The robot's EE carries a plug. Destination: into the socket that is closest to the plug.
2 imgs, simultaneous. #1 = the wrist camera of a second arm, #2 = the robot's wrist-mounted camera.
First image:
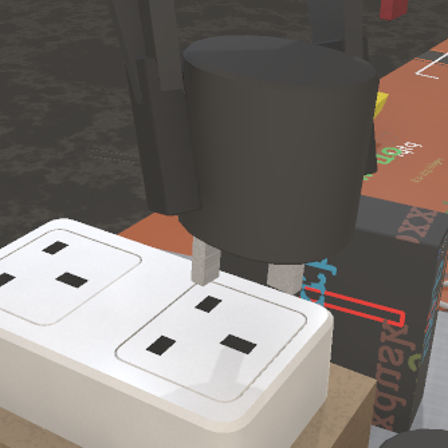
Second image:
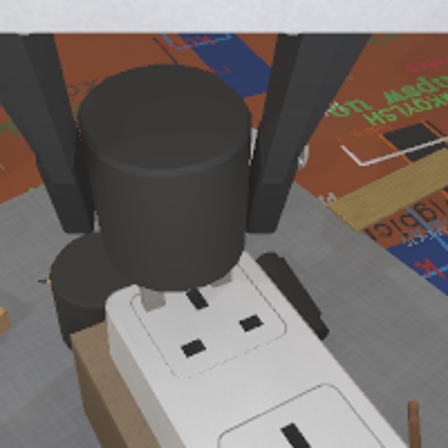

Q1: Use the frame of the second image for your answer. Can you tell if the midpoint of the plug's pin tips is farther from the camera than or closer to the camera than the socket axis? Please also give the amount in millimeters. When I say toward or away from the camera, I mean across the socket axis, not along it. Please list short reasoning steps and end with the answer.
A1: The second image: tip at [174, 272], socket at [208, 314]
The first image: tip at [260, 277], socket at [214, 335]
Let g be the gap along the axis, d the offset away from the second image's camera, and s the offset to the right in the second image
s ≈ -11.9 mm
In the second image it looks 11.9 mm out along the axis: 0.61 g + 0.79 d + 0.04 s = 11.9
In the first image it looks 14.6 mm out along the axis: 0.79 g - 0.57 d - 0.23 s = 14.6
Solving: g = 16.9 mm, d = 2.6 mm
Final answer: 2.6 mm farther

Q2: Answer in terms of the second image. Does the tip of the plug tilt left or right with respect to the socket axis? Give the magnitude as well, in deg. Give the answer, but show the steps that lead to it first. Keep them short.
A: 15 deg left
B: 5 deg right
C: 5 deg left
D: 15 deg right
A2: Tip at [174, 272]
50 mm back along its center line: [165, 138]
If it were straight, that would be at [181, 137]
The difference has a component of 16.4 px left
At about 4.04 px/mm, that's 16.4 / 4.04 = 4.1 mm
Its top leans asin(4.1 / 50) = 5° that way, so its tip points right
Final answer: B

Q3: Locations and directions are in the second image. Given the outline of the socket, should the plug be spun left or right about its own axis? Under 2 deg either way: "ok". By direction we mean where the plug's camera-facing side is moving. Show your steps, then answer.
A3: Across its tip, its midline runs from [132, 287] to [215, 258]
Matched to the socket, that would run from [134, 289] to [213, 255]
So it's rolled about 5° left
Final answer: right

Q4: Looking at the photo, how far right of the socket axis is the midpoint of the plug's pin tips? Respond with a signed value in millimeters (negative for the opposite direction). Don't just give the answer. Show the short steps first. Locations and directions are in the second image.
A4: Tip at [174, 272], socket at [208, 314]
Gap along the axis ≈ 16.8 mm
Pushed straight in, it lands at [173, 305]
Its miss has a component of 35.5 px left
Scale that way ≈ 2.97 px/mm
Offset = 35.5 / 2.97 = 12.0 mm
Final answer: -12.0
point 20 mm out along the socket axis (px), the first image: [213, 272]
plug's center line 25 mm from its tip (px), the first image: [268, 190]
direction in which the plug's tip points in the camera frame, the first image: [-0.11, 0.87, 0.49]
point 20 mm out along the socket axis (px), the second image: [213, 275]
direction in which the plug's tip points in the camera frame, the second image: [0.04, 0.61, 0.79]
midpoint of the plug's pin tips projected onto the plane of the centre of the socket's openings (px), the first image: [259, 328]
